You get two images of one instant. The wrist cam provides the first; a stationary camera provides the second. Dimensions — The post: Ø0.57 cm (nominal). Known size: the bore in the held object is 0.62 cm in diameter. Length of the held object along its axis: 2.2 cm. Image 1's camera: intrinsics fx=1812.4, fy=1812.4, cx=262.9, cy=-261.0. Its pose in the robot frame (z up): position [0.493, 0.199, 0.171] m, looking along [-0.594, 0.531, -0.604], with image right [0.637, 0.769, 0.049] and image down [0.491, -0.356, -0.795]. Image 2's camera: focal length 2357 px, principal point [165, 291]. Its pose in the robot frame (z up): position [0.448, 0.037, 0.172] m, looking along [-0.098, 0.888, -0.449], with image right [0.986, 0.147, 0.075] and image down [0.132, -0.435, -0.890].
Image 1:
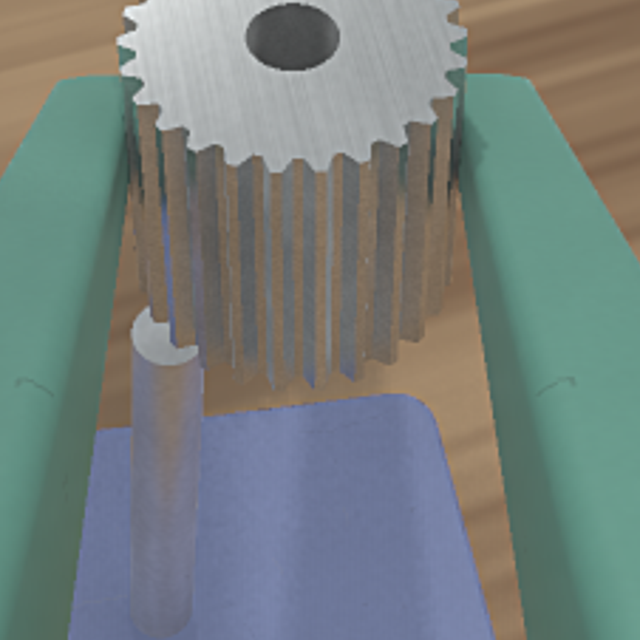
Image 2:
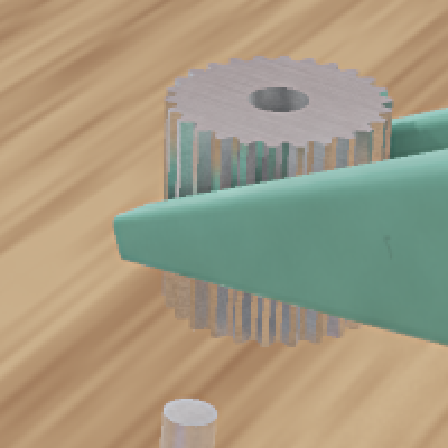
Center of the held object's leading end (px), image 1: [294, 253]
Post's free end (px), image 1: [169, 332]
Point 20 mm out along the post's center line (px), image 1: [173, 162]
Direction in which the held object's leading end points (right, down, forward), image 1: [0.01, 0.81, 0.59]
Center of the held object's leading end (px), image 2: [271, 293]
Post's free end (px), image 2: [190, 412]
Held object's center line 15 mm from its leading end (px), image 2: [276, 163]
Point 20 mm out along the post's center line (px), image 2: [206, 240]
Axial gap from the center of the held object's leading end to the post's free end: 12.1 mm
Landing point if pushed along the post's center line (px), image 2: [260, 394]
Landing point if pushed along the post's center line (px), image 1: [284, 352]
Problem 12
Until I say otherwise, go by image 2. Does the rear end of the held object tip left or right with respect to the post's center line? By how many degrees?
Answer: Left, 3°
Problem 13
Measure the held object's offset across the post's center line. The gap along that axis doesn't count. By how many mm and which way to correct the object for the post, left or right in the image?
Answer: 7.2 mm left
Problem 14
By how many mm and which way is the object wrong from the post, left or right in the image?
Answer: 7.2 mm right
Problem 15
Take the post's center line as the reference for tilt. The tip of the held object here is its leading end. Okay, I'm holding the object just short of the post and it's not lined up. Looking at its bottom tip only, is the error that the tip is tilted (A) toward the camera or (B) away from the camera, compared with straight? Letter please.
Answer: B
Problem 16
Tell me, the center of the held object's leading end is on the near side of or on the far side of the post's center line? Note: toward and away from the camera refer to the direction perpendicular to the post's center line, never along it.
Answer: Far side
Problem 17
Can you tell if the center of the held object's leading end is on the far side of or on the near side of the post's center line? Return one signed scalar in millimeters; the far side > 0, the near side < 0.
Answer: +5.4
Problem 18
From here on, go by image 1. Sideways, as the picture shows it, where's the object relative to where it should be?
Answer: Too far right
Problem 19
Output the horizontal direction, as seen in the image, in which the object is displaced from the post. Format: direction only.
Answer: right
